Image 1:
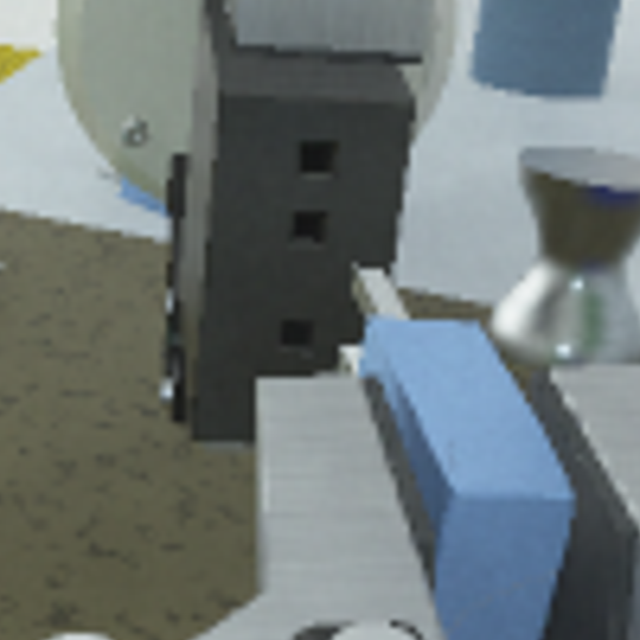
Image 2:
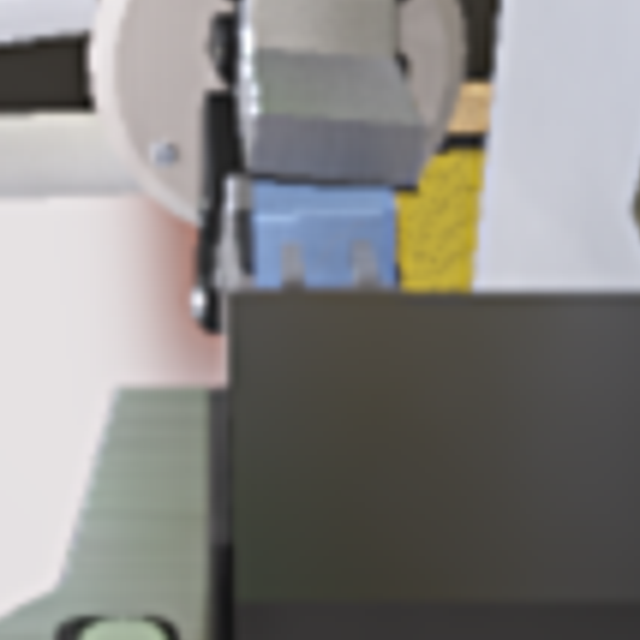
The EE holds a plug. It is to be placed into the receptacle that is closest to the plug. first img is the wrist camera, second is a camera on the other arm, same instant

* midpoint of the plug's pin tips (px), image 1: (359, 319)
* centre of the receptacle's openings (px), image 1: (313, 194)
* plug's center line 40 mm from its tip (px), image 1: (488, 589)
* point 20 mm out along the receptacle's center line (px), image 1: (334, 267)
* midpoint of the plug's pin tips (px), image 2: (330, 288)
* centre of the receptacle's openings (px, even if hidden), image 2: (347, 401)
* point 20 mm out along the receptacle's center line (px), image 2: (329, 313)
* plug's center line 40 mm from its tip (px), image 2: (319, 203)
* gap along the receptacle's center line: 29.6 mm
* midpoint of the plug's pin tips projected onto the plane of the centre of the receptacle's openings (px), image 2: (356, 413)
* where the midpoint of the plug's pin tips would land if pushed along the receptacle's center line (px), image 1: (324, 203)
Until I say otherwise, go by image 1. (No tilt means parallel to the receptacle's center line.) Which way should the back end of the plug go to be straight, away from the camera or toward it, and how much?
Toward the camera, 4 degrees.
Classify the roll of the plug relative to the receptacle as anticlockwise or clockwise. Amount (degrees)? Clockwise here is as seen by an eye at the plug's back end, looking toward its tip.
clockwise, 3°
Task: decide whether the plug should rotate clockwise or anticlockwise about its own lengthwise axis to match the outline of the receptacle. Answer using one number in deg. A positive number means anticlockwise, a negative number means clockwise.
3
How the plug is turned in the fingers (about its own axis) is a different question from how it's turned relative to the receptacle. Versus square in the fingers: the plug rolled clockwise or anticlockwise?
clockwise
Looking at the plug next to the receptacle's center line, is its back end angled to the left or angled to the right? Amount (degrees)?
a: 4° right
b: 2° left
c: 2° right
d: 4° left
a
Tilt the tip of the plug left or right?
Right
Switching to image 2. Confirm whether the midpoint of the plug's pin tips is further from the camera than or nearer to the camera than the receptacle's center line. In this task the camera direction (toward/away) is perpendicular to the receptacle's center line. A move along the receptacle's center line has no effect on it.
further
